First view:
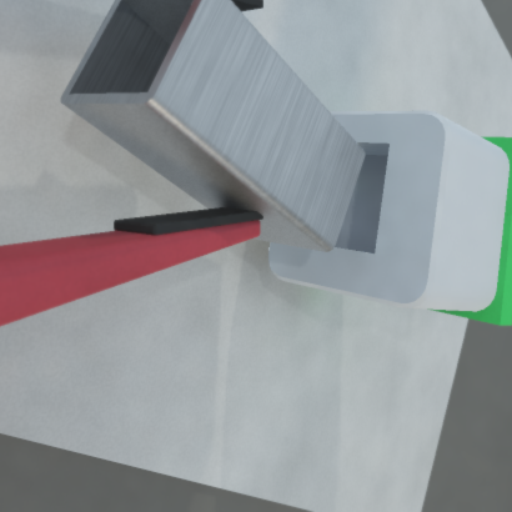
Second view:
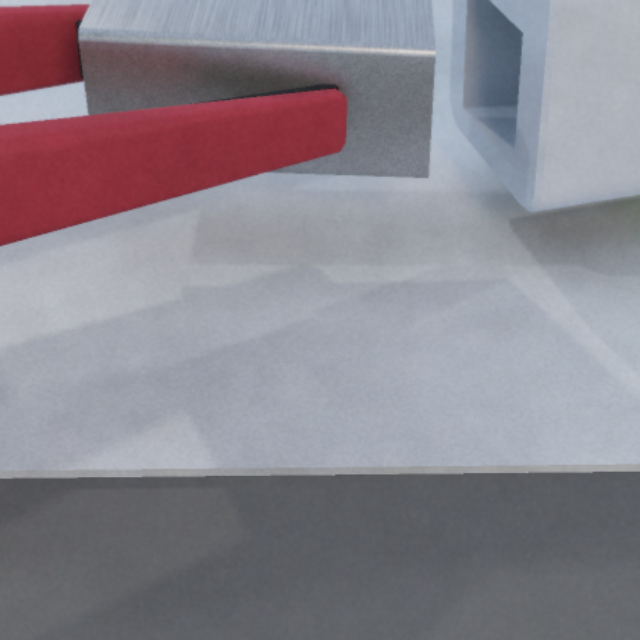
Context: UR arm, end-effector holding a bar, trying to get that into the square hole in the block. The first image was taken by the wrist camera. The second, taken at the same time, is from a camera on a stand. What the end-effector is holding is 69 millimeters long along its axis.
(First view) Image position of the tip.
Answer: (304, 194)
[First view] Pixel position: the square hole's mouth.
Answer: (336, 193)
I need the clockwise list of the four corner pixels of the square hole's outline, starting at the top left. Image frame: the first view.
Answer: (303, 140), (389, 143), (374, 253), (287, 239)
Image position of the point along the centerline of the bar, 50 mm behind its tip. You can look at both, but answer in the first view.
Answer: (190, 92)
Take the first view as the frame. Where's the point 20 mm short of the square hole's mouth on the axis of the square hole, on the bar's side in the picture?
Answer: (294, 181)
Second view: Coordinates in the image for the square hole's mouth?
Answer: (490, 73)
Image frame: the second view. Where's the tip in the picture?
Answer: (429, 86)
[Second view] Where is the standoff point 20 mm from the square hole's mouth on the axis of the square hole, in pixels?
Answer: (404, 83)
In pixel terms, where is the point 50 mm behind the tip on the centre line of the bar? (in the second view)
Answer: (191, 75)
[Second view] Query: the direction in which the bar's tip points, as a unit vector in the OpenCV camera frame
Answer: [0.99, 0.02, 0.10]
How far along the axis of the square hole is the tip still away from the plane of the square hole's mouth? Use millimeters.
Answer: 15.2 mm
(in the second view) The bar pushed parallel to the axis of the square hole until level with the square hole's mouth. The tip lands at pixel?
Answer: (495, 77)
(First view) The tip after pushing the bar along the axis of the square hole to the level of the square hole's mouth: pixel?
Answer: (335, 202)
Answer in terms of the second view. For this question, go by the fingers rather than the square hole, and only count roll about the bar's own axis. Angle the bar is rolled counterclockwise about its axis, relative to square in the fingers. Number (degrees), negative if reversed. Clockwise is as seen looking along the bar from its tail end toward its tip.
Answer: -3
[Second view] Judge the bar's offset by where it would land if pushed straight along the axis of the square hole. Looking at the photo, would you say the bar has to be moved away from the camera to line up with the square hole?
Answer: Yes
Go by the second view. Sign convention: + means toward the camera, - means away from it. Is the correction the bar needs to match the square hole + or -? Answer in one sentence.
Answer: The correction is -.
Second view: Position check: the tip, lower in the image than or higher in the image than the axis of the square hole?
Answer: Lower
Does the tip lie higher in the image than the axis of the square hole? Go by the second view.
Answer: No
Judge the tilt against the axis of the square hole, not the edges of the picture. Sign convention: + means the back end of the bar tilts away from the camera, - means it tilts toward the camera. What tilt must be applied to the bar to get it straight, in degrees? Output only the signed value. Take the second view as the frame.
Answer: -16
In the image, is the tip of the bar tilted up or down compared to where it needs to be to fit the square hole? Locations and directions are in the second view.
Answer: down
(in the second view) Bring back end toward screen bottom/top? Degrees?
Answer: Toward screen bottom, 9°
